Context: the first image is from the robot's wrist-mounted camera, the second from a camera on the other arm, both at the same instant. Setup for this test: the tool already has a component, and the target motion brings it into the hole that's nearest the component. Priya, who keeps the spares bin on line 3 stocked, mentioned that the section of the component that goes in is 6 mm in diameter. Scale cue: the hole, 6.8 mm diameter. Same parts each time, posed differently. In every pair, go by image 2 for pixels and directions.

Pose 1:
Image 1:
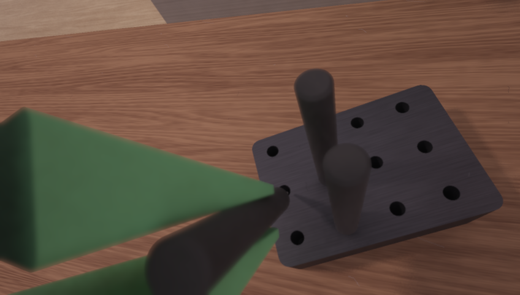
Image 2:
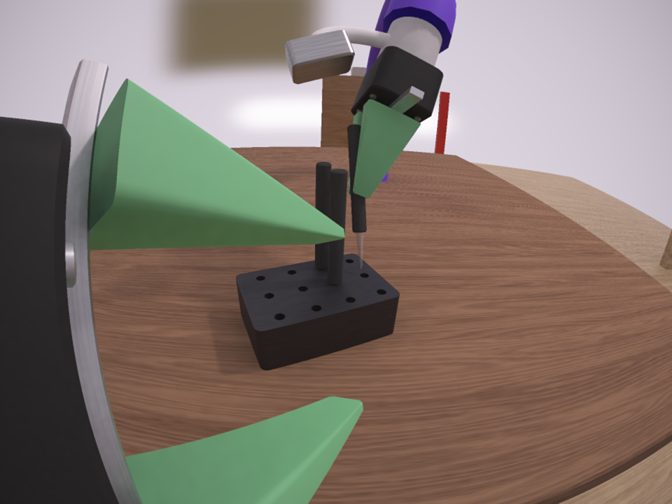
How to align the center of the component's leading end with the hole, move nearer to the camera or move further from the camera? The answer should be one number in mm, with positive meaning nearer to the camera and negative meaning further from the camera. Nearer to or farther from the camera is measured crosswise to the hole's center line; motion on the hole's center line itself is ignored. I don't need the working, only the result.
+1.5

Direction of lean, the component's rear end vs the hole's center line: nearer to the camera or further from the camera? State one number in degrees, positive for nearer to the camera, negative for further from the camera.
-20.3

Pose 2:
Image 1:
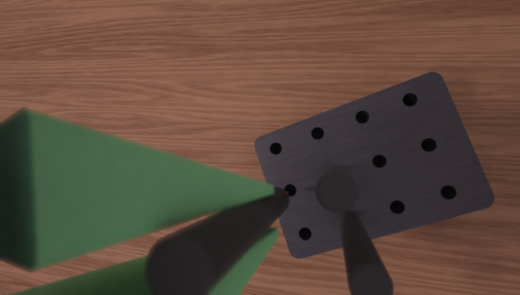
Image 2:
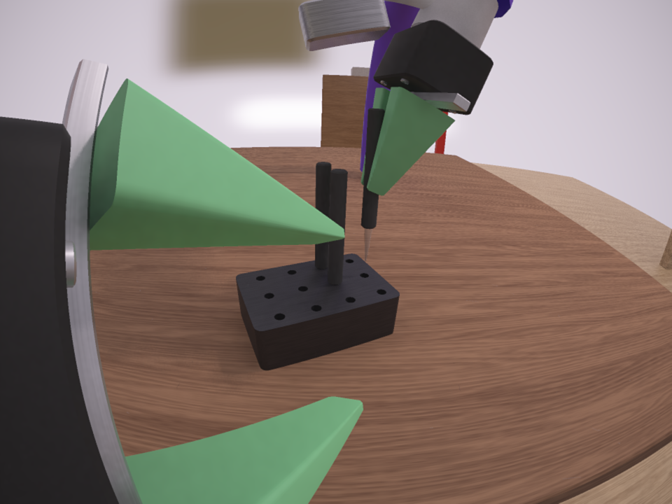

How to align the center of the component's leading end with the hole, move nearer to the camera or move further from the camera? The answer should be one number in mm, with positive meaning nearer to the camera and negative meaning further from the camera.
0.0

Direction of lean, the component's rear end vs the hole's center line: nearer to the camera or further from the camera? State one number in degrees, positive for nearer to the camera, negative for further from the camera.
0.0

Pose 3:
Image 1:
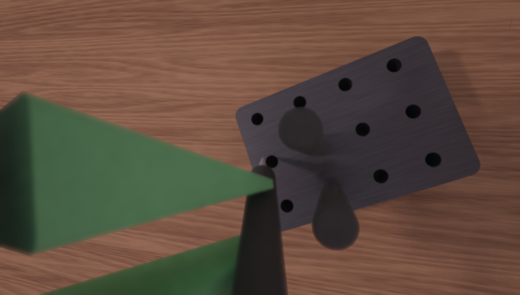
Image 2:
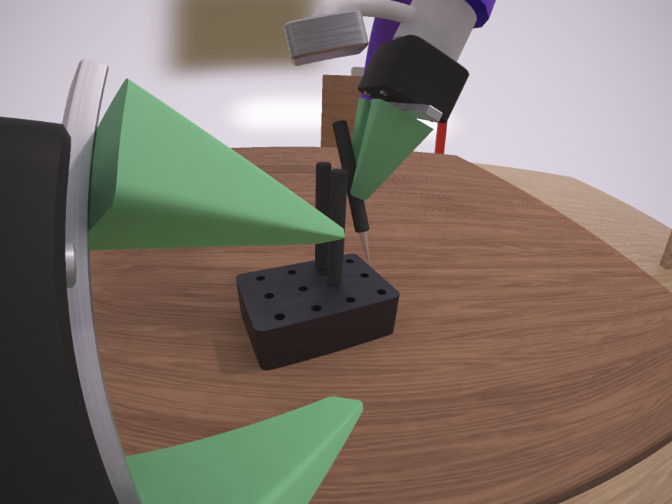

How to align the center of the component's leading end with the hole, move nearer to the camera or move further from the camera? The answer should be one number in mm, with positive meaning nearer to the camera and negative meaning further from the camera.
-0.8

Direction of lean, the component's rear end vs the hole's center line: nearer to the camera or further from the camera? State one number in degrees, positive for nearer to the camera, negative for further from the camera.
-13.8

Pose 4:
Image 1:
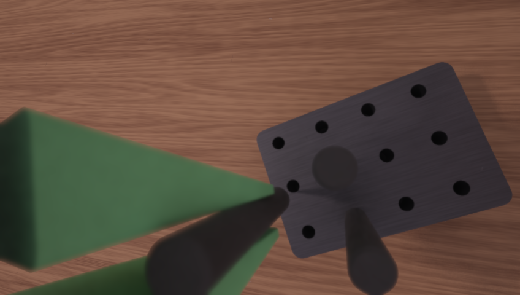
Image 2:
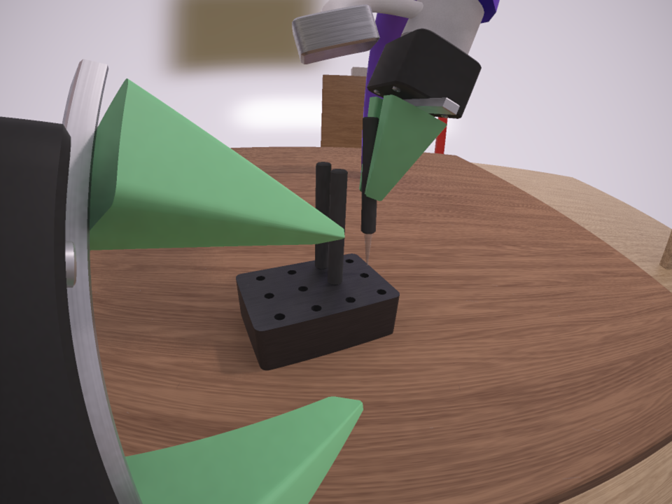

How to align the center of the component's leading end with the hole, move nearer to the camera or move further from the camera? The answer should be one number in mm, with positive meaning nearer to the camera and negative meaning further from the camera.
+3.5

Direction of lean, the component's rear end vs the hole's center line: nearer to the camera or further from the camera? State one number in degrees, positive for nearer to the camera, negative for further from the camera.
-2.0

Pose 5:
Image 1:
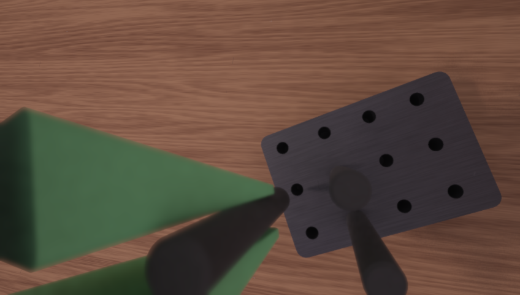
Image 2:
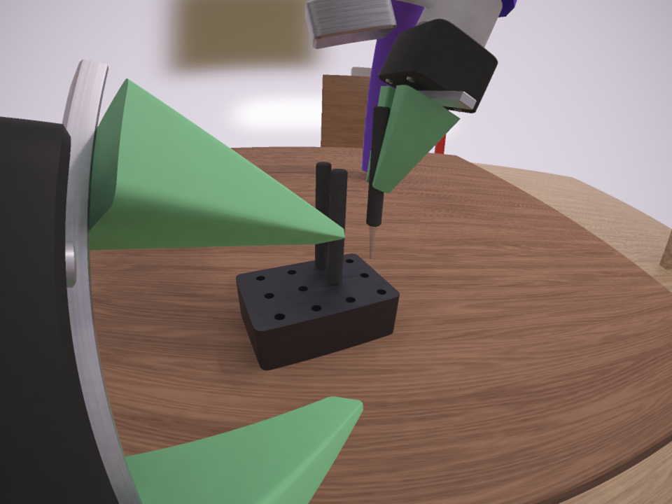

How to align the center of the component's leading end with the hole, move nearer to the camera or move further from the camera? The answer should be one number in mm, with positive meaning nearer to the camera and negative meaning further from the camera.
+1.2

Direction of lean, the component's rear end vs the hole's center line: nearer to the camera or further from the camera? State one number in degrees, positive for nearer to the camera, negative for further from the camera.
0.0

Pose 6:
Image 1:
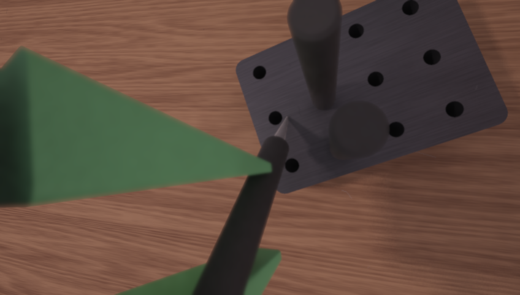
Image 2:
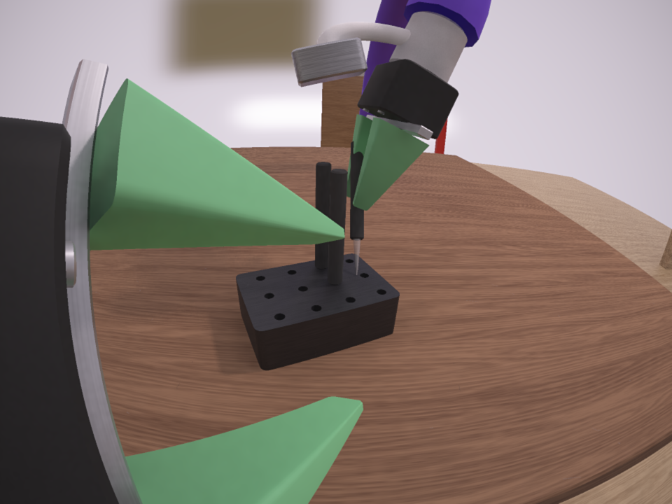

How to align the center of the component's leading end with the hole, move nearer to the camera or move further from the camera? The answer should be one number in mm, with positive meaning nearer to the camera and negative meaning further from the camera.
-1.2

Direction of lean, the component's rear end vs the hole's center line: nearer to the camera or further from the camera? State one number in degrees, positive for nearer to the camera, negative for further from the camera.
-33.7
